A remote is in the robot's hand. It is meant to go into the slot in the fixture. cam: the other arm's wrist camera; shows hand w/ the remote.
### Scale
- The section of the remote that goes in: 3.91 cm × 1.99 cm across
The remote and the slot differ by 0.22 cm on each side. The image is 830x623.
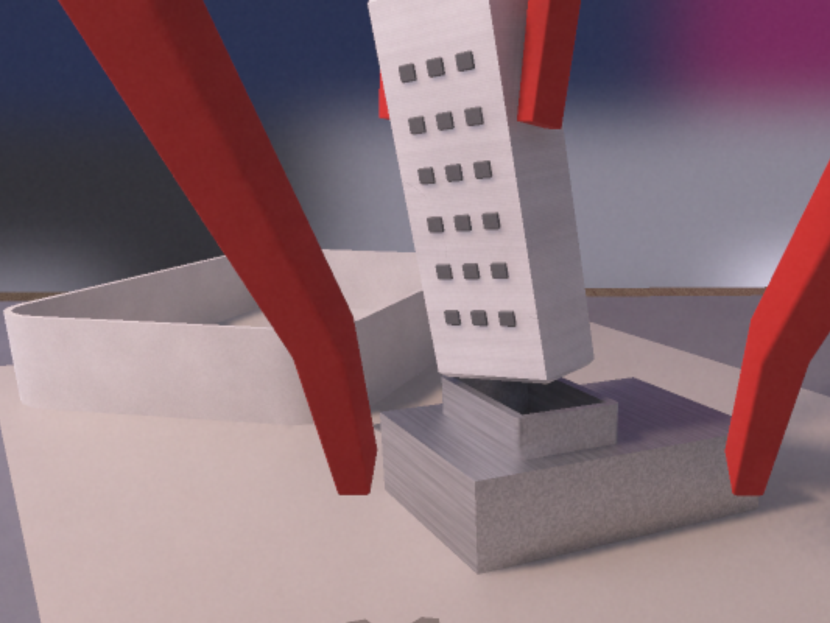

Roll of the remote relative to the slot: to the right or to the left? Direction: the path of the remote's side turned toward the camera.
Right
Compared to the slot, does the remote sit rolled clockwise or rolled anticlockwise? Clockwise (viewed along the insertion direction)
Anticlockwise
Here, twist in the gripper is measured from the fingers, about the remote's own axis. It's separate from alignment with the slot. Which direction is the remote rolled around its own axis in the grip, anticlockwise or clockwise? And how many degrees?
0 degrees
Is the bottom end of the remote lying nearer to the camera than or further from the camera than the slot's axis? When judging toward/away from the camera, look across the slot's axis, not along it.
Further
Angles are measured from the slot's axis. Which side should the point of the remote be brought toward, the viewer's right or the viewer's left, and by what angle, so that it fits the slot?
The viewer's left, 8°
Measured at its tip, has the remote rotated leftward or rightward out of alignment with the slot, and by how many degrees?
Rightward, 8°
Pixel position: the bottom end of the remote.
(516, 371)
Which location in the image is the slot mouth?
(525, 388)
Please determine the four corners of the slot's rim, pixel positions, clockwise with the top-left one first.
(451, 376), (528, 366), (606, 402), (522, 414)
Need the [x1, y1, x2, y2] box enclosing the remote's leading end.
[447, 360, 587, 383]
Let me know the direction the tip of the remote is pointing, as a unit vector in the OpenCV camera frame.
[0.13, 0.93, 0.34]
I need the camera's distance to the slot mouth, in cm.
26.2 cm
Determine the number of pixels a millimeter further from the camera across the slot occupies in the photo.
1.0
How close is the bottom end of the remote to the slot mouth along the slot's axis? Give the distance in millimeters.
4.1 mm
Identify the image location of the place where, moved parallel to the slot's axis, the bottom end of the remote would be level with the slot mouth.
(516, 385)
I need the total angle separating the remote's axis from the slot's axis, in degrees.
8 degrees
